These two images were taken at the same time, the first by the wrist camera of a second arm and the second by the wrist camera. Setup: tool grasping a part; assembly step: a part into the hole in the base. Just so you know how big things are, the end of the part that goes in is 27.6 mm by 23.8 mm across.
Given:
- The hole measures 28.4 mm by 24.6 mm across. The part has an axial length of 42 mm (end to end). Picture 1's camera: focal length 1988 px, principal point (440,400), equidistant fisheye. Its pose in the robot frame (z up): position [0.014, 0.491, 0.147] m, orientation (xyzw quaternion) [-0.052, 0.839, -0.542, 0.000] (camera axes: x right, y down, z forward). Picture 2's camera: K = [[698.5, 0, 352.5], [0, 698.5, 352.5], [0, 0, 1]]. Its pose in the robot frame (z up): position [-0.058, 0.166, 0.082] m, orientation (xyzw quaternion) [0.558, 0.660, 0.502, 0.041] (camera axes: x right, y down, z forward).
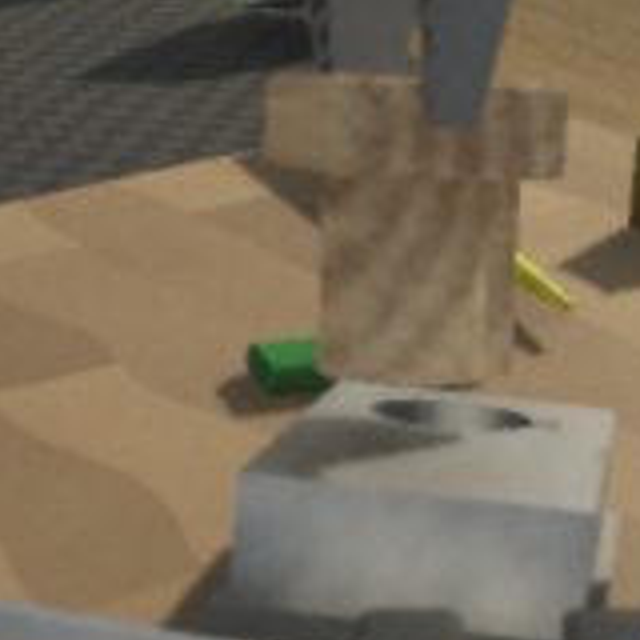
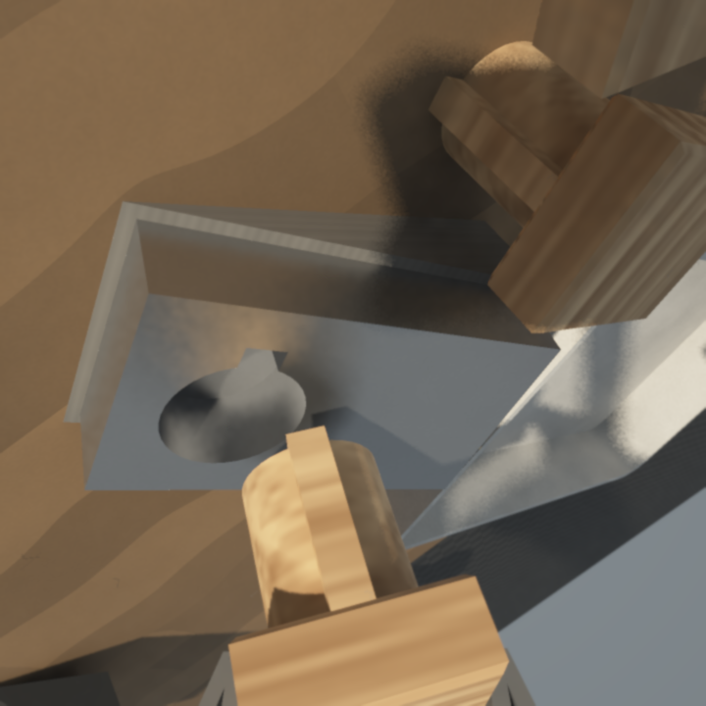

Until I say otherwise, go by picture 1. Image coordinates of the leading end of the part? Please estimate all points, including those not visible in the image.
(400,372)

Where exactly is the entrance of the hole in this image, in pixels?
(452,414)

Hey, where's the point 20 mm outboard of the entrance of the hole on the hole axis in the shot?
(464,282)

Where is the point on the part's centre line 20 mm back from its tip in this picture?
(406,232)

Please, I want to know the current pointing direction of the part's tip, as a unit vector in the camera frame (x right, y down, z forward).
[-0.04, 0.99, 0.15]

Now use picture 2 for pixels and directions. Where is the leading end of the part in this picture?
(309,480)

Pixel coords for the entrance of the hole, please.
(234,418)

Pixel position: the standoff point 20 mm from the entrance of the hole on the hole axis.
(259,521)

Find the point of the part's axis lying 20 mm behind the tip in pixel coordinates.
(338,588)

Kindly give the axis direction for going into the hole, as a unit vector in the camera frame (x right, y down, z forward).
[-0.30, -0.71, 0.64]

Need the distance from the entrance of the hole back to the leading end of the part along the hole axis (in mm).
8

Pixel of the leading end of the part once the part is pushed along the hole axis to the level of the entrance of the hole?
(298,444)

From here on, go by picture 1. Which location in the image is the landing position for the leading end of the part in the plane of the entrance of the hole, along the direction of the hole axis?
(395,426)

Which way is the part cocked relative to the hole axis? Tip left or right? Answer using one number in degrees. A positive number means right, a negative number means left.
3

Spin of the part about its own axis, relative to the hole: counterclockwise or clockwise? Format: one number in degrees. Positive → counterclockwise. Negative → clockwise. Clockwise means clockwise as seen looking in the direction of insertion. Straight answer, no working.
26

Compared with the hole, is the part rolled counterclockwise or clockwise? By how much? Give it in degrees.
26° counterclockwise

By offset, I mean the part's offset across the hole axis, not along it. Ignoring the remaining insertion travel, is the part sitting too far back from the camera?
No.

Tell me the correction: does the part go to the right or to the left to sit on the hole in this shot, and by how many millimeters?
To the right, 8 millimeters

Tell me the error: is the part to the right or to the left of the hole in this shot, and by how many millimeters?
To the left, 8 millimeters

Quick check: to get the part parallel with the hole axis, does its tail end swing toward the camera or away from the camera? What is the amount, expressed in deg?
1° toward

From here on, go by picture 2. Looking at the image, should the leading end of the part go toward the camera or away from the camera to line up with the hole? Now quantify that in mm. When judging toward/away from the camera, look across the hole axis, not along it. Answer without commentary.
13 mm toward
